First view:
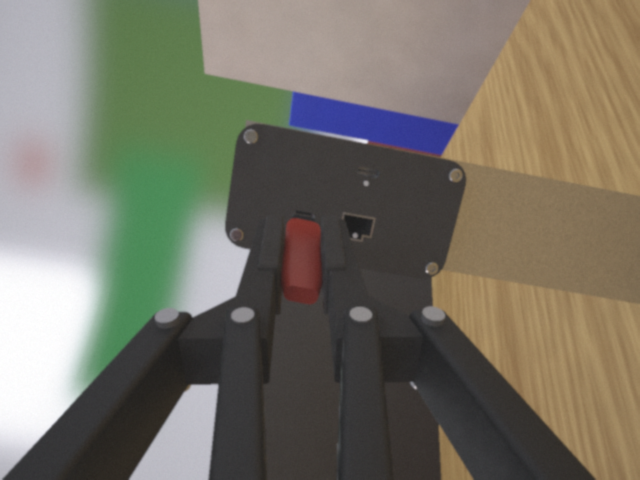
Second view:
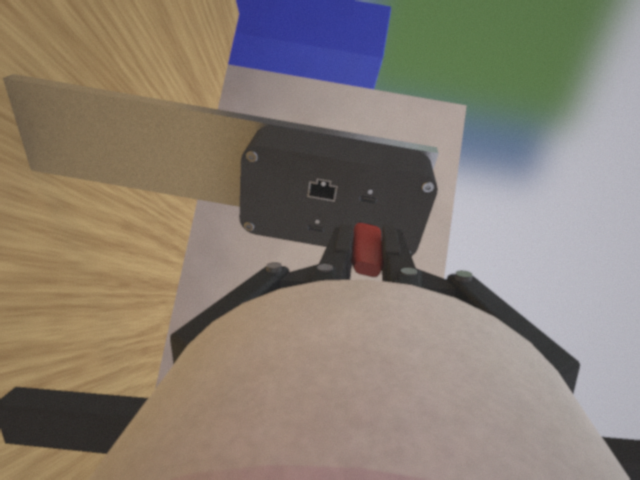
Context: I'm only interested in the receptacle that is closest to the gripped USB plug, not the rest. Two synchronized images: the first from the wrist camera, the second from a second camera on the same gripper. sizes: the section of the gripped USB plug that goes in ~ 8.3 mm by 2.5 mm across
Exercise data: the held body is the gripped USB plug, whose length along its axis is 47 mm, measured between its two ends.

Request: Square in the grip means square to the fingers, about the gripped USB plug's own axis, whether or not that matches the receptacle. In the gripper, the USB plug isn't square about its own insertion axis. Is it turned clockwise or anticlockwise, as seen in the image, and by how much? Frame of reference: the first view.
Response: clockwise, 13°
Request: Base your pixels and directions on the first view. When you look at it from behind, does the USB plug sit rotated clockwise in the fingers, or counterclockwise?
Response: clockwise
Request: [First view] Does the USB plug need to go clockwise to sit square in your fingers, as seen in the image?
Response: No
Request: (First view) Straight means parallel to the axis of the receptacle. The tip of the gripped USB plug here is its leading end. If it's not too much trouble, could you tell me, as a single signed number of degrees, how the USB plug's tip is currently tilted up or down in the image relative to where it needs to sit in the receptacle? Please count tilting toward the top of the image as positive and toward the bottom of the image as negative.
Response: +15°
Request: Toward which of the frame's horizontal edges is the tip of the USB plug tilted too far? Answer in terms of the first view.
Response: Toward the top edge
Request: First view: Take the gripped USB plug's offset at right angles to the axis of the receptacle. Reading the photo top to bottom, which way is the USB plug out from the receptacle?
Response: Toward the top
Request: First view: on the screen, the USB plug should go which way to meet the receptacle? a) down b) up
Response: a
